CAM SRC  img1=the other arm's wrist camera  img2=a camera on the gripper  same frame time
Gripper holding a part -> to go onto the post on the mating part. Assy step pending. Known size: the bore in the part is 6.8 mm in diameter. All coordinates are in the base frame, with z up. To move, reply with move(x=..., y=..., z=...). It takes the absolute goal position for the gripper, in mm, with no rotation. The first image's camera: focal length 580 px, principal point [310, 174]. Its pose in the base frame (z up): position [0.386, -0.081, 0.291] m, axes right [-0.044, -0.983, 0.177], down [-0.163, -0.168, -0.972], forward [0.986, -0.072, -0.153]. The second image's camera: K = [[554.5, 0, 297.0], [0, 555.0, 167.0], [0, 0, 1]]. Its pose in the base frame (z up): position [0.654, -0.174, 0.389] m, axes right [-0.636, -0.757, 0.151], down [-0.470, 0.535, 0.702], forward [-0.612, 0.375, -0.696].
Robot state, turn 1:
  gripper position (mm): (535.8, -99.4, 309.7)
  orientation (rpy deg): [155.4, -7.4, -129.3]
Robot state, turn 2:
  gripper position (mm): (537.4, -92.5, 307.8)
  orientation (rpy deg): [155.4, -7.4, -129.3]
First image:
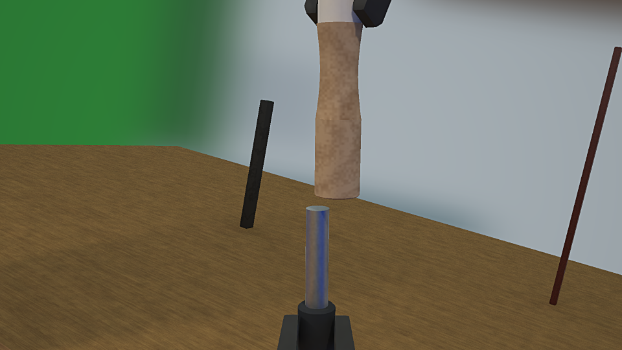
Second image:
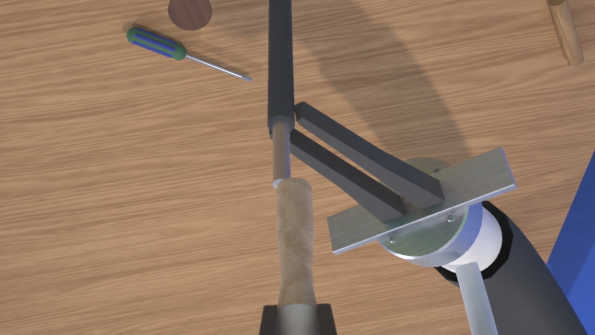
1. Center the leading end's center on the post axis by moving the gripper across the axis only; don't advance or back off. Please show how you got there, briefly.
Now at (537.4, -92.5, 307.8)
Move by (0.4, 5.0, -0.9)
x: 537.4 + 0.4 = 537.8
y: -92.5 + 5.0 = -87.5
z: 307.8 - 0.9 = 306.9
Answer: move(x=537.8, y=-87.5, z=306.9)

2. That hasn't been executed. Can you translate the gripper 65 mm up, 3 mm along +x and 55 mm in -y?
move(x=540.4, y=-147.5, z=372.8)
